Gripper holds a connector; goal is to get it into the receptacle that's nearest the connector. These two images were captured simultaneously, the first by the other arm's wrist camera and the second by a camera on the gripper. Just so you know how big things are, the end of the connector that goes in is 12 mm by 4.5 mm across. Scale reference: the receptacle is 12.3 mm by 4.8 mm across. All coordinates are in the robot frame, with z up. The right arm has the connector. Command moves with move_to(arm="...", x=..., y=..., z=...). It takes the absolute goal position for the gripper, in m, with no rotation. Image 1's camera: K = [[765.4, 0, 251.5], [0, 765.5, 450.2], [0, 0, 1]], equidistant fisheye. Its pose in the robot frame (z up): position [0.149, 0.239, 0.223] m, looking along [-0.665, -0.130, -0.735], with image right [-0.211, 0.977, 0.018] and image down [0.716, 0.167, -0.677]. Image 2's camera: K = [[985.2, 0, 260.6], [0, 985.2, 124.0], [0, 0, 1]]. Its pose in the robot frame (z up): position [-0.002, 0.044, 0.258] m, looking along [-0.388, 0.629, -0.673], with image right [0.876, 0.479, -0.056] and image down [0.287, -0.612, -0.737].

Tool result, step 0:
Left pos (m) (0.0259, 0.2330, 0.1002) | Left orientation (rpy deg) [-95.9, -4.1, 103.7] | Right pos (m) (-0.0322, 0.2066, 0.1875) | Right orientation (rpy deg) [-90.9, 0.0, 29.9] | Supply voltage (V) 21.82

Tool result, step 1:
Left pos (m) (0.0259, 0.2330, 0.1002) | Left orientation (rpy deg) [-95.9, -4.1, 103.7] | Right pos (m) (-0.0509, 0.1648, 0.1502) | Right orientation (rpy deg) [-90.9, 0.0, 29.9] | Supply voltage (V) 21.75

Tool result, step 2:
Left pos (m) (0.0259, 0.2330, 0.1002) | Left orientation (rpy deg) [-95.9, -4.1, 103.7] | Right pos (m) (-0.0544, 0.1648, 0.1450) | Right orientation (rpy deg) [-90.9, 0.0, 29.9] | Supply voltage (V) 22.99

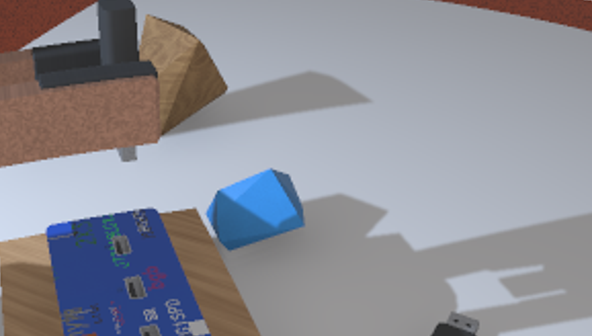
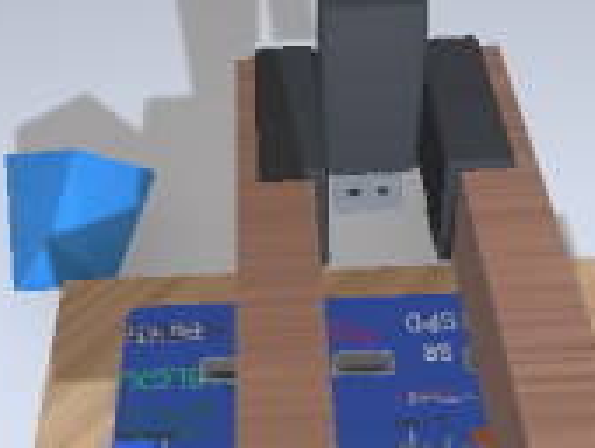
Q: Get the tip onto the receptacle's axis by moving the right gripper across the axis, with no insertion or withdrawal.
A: move_to(arm="right", x=-0.0542, y=0.1640, z=0.1450)
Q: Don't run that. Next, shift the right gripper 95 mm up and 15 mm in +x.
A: move_to(arm="right", x=-0.0394, y=0.1648, z=0.2400)
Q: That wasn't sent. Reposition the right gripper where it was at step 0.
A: move_to(arm="right", x=-0.0322, y=0.2066, z=0.1875)
